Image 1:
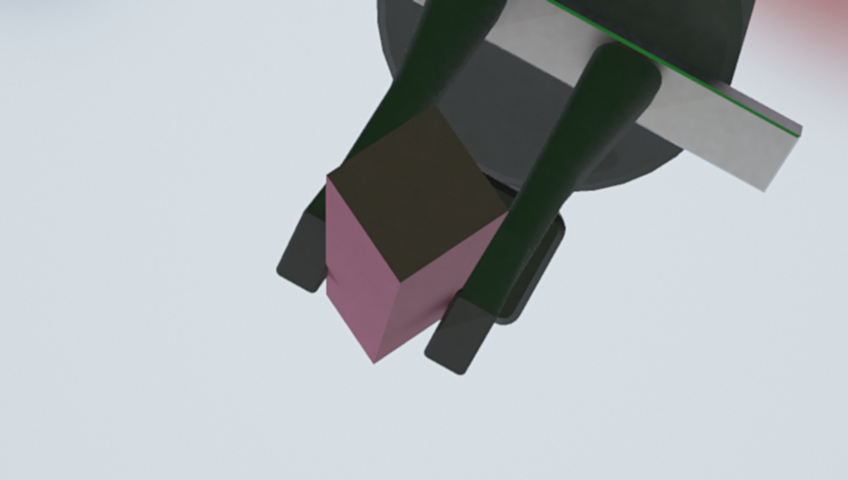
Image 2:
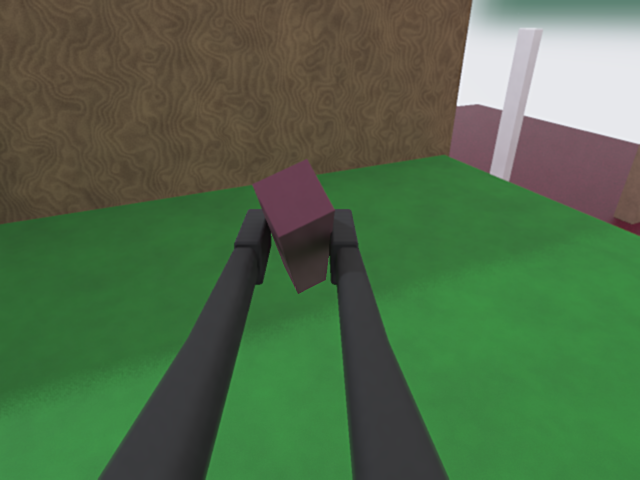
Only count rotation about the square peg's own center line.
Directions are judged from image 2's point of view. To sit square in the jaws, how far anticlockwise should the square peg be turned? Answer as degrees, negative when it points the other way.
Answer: -27
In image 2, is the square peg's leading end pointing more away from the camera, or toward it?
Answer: away
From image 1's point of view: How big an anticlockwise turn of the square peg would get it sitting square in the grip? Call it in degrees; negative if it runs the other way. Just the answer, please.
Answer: 27
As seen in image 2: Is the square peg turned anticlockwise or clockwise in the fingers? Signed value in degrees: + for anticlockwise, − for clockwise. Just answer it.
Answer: 27
